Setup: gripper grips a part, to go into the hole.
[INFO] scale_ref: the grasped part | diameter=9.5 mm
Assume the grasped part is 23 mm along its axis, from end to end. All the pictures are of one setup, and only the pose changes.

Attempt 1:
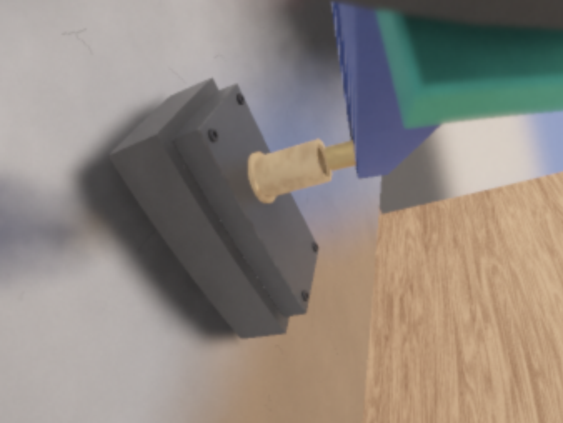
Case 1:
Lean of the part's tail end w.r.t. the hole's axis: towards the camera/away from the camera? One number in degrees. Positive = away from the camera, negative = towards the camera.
-1
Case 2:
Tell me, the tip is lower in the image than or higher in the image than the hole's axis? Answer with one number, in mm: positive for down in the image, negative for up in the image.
0
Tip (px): [330, 158]
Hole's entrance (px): [323, 160]

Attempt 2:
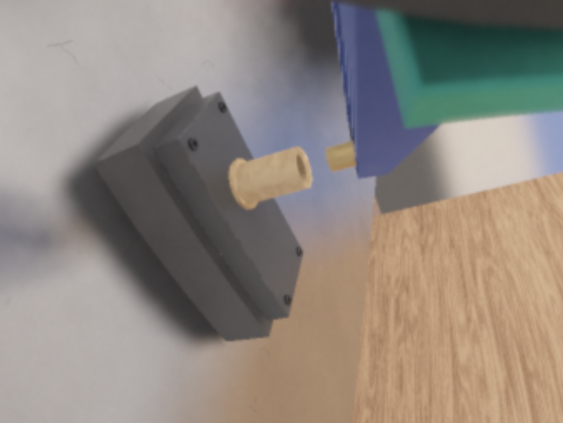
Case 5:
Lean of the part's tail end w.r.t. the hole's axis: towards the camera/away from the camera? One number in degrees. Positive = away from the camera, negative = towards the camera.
0
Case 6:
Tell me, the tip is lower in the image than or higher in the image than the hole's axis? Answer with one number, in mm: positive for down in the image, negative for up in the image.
0
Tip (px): [330, 159]
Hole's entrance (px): [303, 167]

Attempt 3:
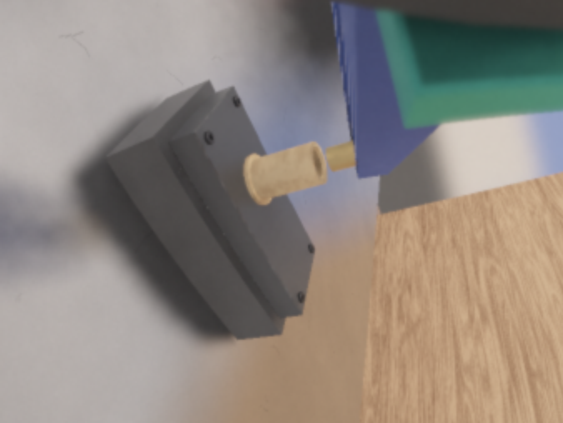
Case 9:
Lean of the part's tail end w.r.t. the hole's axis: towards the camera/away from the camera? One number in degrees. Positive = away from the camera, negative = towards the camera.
0
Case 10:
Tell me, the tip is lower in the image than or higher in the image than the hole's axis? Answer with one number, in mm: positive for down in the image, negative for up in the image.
0
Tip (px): [330, 159]
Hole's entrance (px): [319, 162]

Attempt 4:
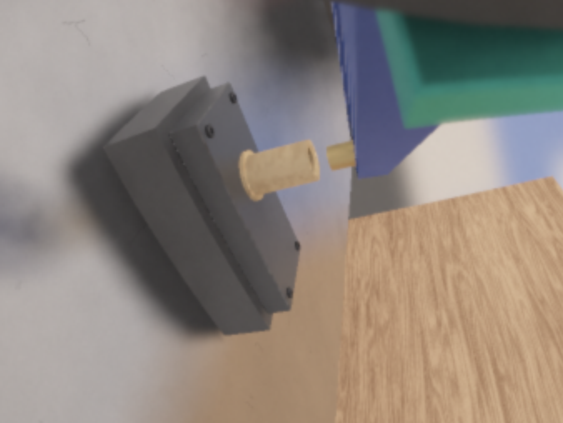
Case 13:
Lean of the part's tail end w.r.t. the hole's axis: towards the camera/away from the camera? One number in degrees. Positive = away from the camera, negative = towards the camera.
0
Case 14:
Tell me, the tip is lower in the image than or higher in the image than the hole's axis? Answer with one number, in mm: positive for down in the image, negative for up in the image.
1
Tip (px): [329, 158]
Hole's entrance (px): [313, 160]

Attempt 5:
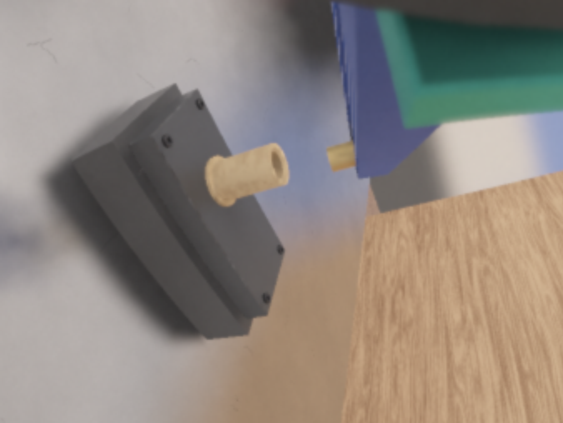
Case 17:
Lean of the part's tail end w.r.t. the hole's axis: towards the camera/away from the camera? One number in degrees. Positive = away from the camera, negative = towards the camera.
9
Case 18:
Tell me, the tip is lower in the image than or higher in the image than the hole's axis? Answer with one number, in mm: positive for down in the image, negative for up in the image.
4
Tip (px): [330, 159]
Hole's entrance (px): [279, 163]

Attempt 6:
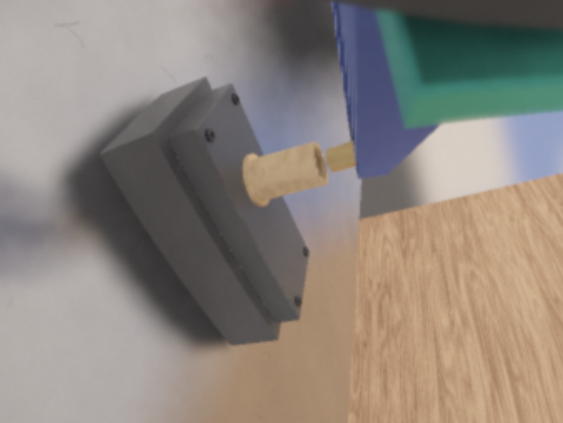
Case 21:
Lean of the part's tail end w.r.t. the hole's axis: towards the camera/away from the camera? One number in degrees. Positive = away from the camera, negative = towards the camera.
-8
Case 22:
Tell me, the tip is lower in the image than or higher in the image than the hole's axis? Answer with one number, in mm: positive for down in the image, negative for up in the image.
0
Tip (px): [330, 160]
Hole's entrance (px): [320, 163]

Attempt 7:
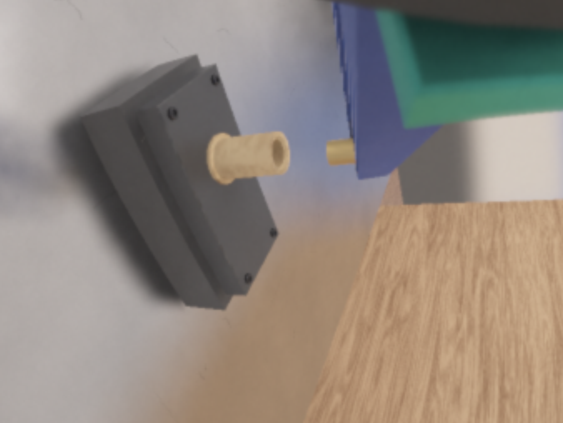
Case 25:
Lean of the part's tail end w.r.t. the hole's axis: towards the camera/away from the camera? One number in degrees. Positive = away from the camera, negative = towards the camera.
7
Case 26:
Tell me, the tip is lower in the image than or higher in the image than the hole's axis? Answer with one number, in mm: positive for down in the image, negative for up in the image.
2
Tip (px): [329, 153]
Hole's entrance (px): [280, 152]
